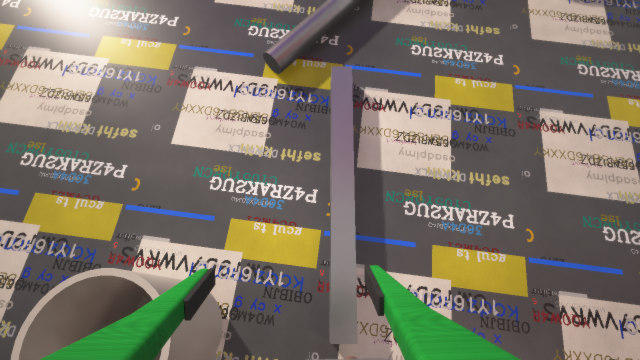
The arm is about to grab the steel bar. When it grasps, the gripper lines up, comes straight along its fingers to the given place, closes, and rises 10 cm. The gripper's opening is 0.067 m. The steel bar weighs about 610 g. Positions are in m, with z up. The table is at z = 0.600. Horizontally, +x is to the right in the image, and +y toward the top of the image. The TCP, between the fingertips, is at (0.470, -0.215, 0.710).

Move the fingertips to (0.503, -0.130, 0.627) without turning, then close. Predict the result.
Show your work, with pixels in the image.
Open fingertips: (299, 168) and (386, 167)
Their height above the table: 0.027 m
Way in: clear.
Between the pads: nothing. They close 0.006 m short of it.
Answer: The fingers miss it, and close on air.
